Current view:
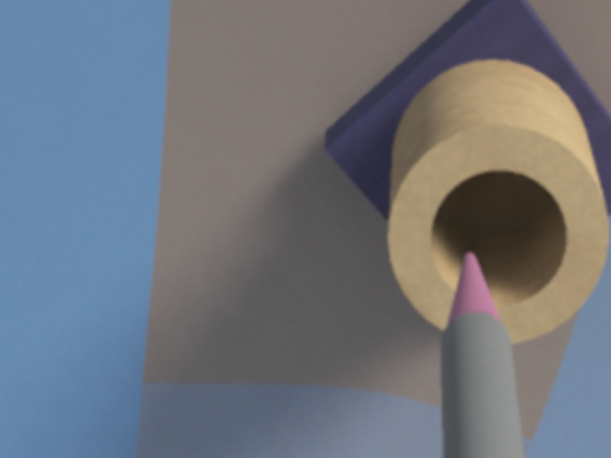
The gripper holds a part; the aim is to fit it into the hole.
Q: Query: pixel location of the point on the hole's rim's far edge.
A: [503, 305]
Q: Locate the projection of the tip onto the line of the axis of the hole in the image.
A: [500, 256]
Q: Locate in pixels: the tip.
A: [469, 258]
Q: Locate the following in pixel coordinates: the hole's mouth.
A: [498, 239]
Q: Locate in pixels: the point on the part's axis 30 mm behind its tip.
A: [479, 398]
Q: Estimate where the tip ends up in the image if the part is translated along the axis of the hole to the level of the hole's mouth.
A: [468, 242]
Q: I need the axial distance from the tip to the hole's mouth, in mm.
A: 4 mm
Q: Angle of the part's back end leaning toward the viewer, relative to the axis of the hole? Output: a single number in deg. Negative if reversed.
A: 0
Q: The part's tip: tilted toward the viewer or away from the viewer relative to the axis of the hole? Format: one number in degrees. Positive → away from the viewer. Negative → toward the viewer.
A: 0
